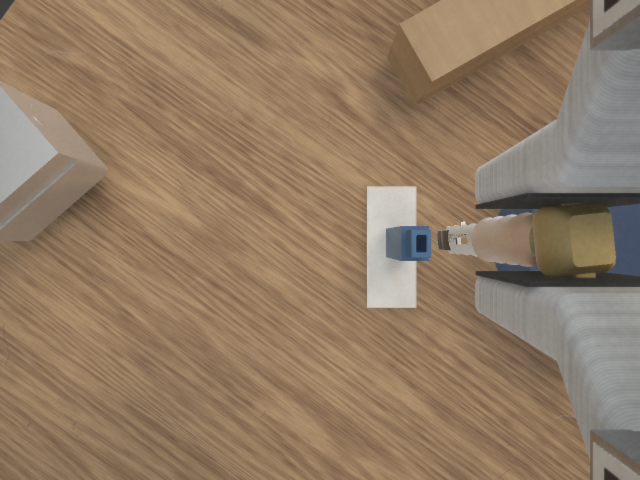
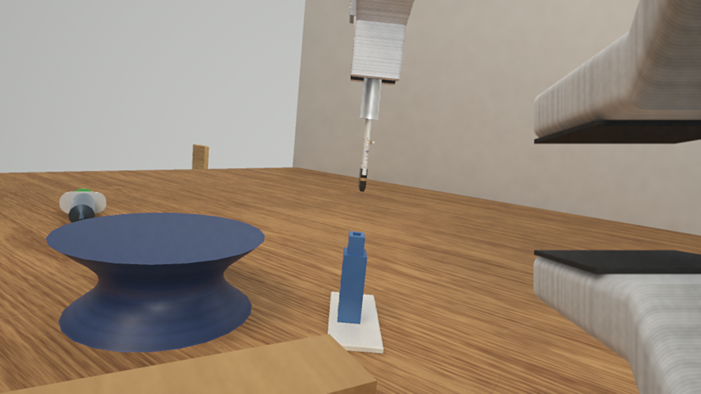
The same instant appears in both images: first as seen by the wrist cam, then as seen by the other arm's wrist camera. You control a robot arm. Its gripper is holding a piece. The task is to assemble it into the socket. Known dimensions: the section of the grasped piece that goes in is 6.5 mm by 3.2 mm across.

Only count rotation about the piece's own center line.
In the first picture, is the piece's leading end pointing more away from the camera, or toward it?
away
